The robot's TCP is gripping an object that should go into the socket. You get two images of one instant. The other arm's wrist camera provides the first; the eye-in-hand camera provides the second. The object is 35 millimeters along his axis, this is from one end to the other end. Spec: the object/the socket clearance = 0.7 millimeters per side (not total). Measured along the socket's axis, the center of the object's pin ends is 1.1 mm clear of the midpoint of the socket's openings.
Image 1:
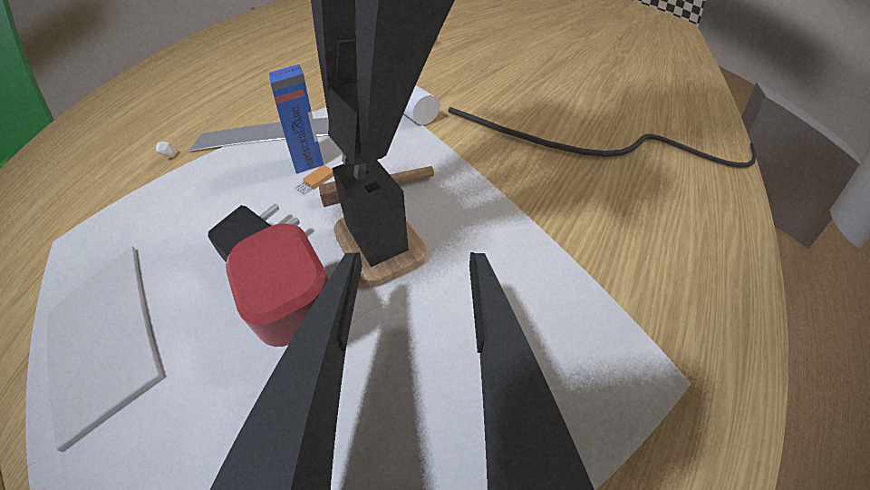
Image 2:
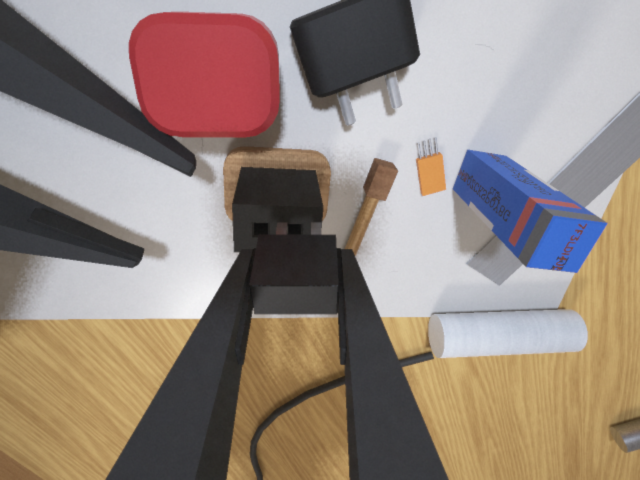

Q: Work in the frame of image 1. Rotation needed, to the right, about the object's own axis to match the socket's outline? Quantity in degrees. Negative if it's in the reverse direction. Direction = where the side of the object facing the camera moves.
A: -5
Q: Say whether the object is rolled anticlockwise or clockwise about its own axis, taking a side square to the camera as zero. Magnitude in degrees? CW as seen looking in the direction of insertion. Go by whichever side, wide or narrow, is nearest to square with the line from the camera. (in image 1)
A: Anticlockwise, 28°
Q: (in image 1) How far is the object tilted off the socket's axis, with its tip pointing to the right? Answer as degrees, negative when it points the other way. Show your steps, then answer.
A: Tip at (353, 169)
30 mm back along its center line: (357, 106)
If it were straight, that would be at (342, 107)
The difference has a component of 14.9 px to the right
At about 2.62 px/mm, that's 14.9 / 2.62 = 5.7 mm
Its rear end leans asin(5.7 / 30) = 11° that way, so its tip points to the left
Answer: -11
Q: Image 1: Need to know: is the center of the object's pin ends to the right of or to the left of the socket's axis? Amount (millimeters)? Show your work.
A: Tip at (353, 169), socket at (365, 178)
Gap along the axis ≈ 1.1 mm
Pushed straight in, it lands at (353, 171)
Its miss has a component of 10.5 px to the left
Scale that way ≈ 2.34 px/mm
Offset = 10.5 / 2.34 = 4.5 mm
Answer: Left, 4.5 mm
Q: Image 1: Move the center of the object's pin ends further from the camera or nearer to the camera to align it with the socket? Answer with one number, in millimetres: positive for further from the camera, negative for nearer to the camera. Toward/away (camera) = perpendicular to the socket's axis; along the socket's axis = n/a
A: -6.7
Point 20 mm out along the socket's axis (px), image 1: (359, 138)
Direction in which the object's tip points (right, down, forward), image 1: [-0.19, 0.66, 0.72]
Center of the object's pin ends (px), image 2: (299, 226)
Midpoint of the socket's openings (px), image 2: (277, 230)
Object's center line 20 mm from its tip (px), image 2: (297, 265)
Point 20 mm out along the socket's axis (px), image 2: (277, 261)
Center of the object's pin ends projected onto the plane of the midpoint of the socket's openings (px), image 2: (299, 225)
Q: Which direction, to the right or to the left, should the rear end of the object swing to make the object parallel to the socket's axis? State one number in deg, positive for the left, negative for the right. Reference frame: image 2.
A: -5
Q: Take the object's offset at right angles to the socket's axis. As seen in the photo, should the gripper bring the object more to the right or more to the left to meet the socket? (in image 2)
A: It should bring it more to the left.
